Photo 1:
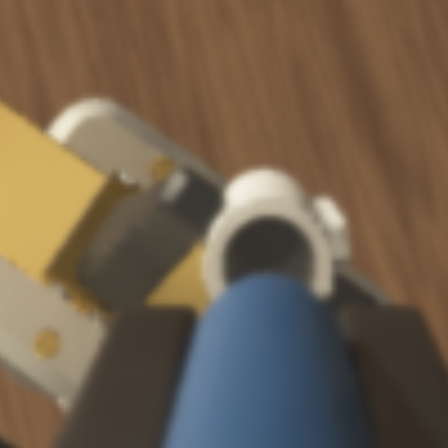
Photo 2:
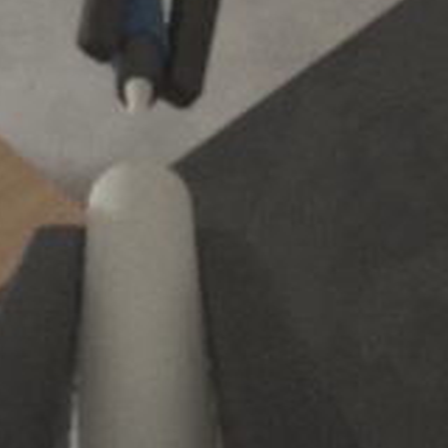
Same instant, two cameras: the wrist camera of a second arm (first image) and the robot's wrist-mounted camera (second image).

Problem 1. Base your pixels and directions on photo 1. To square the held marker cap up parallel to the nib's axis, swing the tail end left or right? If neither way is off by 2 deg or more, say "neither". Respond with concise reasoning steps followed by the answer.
Leading end at (268, 265)
30 mm back along its center line: (266, 235)
If it were straight, that would be at (268, 230)
The difference has a component of 2.5 px left
At about 7.95 px/mm, that's 2.5 / 7.95 = 0.3 mm
Its tail end leans asin(0.3 / 30) = 1° that way, so its leading end points right
Answer: neither
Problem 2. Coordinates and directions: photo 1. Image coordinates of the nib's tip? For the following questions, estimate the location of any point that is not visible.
(268, 305)
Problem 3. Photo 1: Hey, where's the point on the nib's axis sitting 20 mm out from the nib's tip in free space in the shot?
(268, 271)
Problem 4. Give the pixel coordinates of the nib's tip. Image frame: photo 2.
(139, 114)
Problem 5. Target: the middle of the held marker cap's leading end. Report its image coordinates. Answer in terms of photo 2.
(139, 204)
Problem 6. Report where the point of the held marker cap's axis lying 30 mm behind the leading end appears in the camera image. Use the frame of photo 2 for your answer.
(143, 382)
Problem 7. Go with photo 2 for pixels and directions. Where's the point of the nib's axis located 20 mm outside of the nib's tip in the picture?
(140, 190)
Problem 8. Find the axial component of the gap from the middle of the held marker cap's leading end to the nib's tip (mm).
22.8 mm
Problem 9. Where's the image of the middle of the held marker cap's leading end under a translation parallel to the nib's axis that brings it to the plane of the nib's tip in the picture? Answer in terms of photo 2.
(138, 115)
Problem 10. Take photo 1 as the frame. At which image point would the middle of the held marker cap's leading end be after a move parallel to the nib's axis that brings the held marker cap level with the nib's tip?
(268, 303)
